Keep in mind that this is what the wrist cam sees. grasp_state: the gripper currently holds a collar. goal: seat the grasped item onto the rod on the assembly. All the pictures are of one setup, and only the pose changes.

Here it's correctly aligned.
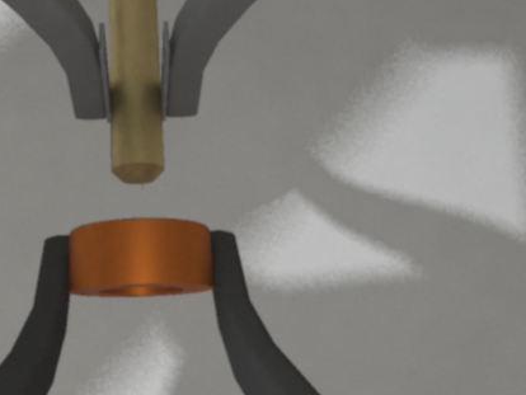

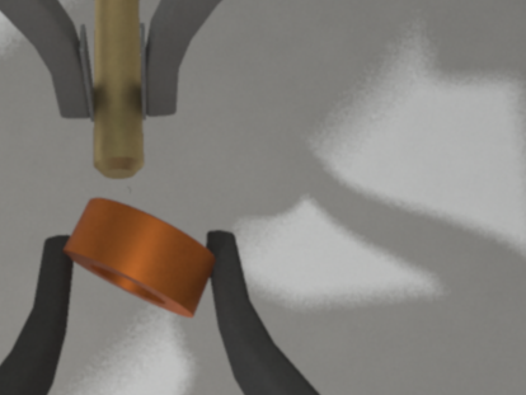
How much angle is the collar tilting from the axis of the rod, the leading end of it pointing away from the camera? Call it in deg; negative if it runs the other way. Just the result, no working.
-1
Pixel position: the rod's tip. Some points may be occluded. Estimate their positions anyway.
(118, 174)
